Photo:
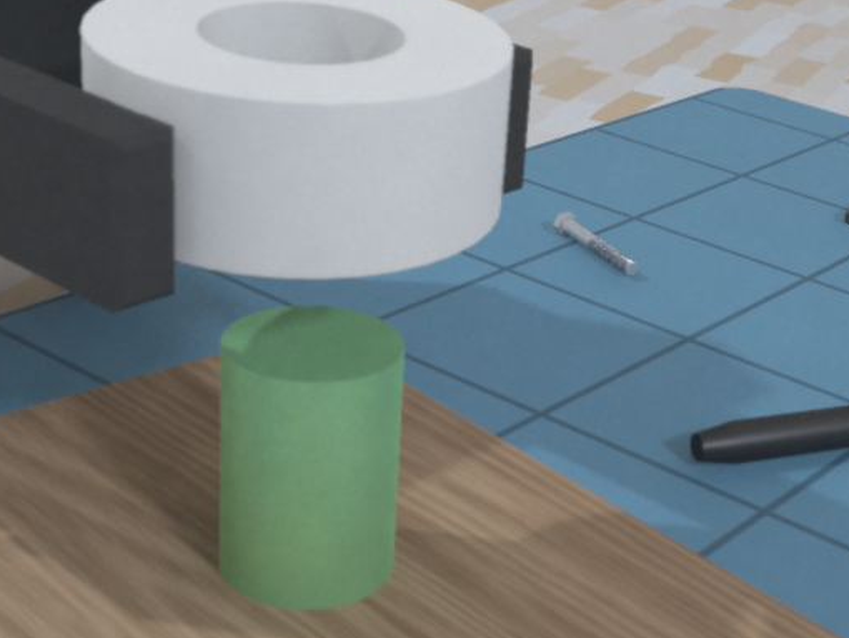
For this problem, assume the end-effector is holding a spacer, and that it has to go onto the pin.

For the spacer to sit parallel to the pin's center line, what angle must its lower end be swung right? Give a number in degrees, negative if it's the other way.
0
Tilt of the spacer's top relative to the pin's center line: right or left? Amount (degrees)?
0 deg
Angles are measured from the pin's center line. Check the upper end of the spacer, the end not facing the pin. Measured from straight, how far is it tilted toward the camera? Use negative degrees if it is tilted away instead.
2°
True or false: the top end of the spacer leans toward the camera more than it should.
True
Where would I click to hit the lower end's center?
(298, 193)
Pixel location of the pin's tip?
(313, 342)
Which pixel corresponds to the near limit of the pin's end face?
(312, 382)
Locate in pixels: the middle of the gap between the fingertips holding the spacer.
(349, 170)
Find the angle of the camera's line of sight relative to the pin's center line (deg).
65
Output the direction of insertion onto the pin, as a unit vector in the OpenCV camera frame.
[-0.10, 0.91, 0.41]
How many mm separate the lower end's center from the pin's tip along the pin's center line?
20.5 mm
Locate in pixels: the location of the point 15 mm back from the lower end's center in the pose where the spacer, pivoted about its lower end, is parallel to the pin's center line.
(301, 78)
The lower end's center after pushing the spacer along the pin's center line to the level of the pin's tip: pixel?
(295, 341)
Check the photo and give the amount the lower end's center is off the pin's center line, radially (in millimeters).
2.4
